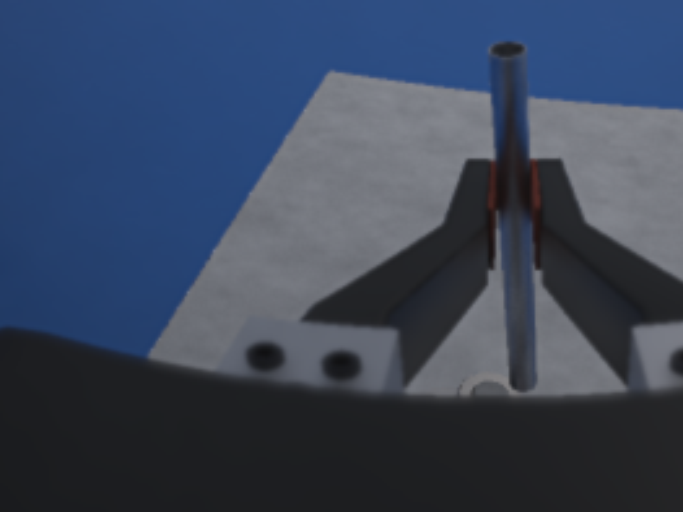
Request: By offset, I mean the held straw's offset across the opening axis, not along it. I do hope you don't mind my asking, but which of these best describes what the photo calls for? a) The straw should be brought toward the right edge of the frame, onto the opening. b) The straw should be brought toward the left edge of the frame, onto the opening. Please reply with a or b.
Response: b
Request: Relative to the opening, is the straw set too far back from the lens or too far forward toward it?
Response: Too far back from the lens, 4 mm.
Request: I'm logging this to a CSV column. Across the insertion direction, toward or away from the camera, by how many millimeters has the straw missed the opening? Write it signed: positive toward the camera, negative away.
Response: -4
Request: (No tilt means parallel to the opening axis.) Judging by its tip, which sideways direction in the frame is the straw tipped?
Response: Right
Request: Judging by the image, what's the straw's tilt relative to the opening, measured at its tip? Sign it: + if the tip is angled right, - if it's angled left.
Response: 12.8°
